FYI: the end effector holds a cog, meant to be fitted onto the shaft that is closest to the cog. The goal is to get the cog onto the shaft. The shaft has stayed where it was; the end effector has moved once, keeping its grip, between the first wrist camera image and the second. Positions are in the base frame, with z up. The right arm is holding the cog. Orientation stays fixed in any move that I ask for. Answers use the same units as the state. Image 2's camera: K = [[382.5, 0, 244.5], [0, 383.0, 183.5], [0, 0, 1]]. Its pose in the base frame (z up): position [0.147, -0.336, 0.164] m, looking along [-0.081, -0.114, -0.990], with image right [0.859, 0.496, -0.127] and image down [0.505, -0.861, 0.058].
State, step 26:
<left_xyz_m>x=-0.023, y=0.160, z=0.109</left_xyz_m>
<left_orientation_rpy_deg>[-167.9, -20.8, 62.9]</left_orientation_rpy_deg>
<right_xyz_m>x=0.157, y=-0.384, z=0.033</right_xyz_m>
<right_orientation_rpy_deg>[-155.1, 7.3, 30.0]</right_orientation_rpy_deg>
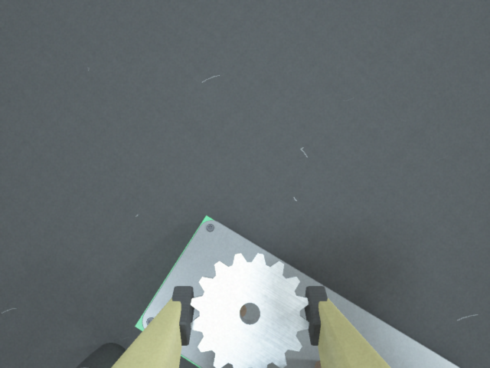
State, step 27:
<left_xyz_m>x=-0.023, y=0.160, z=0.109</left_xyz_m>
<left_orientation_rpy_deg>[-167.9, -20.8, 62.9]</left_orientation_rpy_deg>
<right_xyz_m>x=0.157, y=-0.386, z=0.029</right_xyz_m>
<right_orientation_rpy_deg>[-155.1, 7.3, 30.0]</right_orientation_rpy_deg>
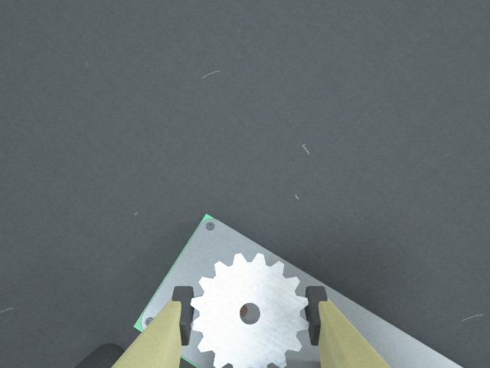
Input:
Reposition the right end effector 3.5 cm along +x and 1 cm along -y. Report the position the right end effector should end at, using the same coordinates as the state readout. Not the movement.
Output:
x=0.192, y=-0.396, z=0.029
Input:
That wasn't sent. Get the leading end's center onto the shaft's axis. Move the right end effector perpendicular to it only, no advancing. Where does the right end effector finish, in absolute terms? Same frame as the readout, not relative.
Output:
x=0.154, y=-0.387, z=0.030
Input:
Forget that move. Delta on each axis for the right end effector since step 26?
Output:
x=0.000, y=-0.002, z=-0.004
